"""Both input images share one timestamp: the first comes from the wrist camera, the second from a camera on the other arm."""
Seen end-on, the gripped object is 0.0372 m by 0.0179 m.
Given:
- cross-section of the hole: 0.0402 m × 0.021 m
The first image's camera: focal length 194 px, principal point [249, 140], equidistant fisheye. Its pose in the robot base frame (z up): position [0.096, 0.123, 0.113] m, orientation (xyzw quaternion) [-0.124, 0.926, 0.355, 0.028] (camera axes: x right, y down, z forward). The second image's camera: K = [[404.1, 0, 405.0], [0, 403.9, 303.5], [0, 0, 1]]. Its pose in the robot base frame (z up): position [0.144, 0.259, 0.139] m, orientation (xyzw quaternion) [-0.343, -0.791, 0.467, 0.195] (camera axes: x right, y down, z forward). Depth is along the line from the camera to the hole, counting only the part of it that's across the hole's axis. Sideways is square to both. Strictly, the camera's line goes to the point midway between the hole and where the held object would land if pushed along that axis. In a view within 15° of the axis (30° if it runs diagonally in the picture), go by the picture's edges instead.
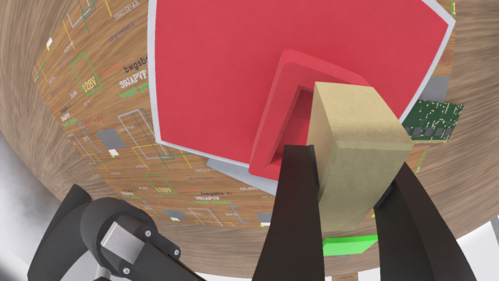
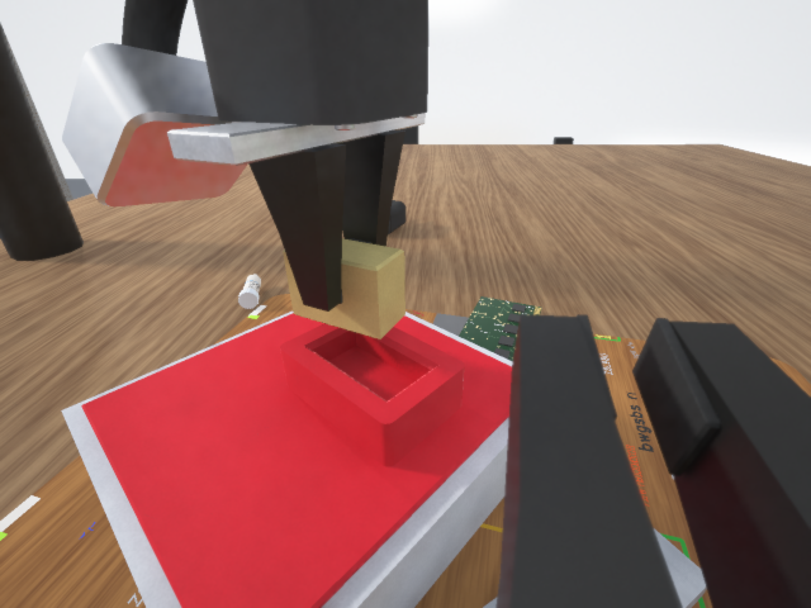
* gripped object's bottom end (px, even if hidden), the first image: [333, 133]
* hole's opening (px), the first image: [307, 141]
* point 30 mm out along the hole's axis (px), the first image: [314, 206]
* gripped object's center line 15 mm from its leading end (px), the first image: [342, 167]
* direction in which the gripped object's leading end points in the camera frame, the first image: [0.14, -0.65, 0.75]
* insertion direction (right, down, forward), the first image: [0.14, -0.65, 0.75]
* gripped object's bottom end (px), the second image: [349, 316]
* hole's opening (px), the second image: [368, 355]
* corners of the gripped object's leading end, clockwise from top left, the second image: [297, 315], [324, 297], [401, 317], [379, 339]
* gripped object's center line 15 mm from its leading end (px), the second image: [345, 279]
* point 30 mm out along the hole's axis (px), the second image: [363, 278]
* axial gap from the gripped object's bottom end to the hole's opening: 9.3 mm
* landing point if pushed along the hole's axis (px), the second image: [351, 337]
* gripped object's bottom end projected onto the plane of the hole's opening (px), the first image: [328, 118]
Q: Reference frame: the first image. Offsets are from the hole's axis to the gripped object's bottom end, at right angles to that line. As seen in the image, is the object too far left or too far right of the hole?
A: Too far right
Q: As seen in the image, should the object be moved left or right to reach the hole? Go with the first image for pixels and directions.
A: Left
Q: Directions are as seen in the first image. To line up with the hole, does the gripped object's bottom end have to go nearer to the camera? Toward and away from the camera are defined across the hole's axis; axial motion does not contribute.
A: no
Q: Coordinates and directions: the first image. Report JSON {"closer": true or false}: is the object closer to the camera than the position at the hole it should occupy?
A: {"closer": true}
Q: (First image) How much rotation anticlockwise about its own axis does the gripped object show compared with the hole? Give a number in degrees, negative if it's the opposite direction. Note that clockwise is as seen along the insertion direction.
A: 16
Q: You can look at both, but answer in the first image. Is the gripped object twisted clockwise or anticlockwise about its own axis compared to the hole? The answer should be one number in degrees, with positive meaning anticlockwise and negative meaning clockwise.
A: 16
